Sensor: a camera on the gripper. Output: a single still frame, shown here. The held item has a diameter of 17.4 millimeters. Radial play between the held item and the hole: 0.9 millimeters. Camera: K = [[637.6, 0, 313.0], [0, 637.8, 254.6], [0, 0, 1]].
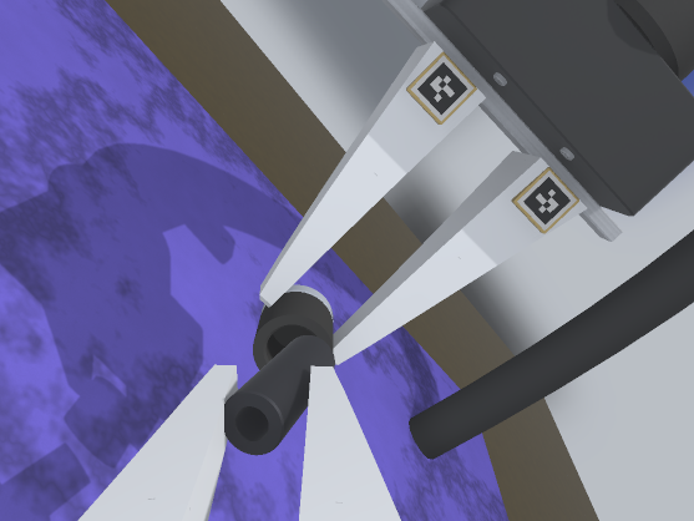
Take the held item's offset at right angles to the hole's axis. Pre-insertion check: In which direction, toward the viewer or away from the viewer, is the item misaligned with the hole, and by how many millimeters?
Toward the viewer, 4 mm

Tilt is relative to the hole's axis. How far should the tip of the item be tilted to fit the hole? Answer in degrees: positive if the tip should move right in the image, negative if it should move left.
-15.3°

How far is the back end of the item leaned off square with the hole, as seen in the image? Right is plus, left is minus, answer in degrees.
-15.3°

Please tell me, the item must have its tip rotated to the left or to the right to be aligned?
To the left.

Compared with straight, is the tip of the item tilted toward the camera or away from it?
The tip is tilted 8.1° away from the camera.

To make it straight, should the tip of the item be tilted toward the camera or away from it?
The tip should be tilted 8.1° toward the camera.

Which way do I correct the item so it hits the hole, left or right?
left

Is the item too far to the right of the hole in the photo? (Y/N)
Y

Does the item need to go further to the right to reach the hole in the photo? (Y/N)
N
